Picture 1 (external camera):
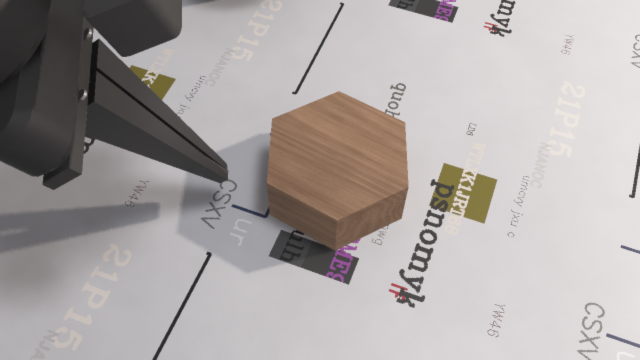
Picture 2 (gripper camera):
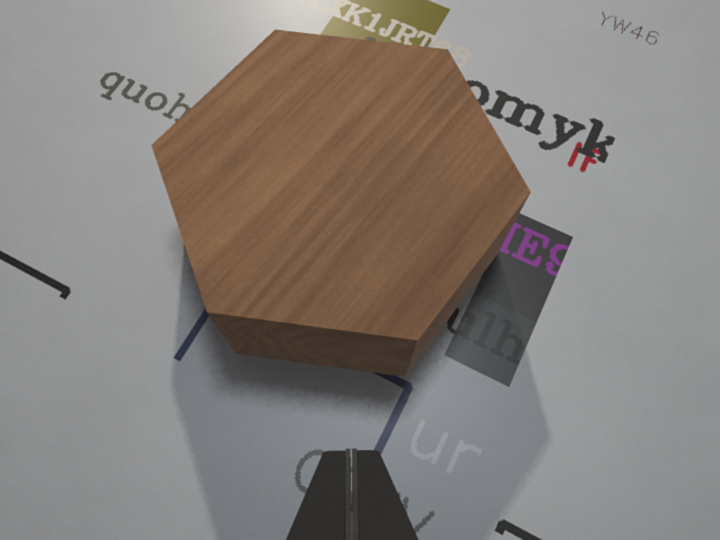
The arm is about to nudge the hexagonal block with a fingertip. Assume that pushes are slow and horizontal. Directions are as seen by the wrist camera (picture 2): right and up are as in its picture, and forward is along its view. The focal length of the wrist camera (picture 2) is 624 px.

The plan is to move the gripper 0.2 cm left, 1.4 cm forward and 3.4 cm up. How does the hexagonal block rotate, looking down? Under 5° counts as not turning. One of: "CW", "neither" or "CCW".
neither

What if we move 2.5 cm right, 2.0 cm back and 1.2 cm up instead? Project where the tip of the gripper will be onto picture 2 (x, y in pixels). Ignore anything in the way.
(507, 421)

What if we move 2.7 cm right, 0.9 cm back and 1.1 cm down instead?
(501, 535)

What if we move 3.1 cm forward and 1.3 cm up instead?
(353, 366)

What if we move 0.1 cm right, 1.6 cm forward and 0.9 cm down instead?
(358, 479)

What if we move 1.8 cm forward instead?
(352, 434)
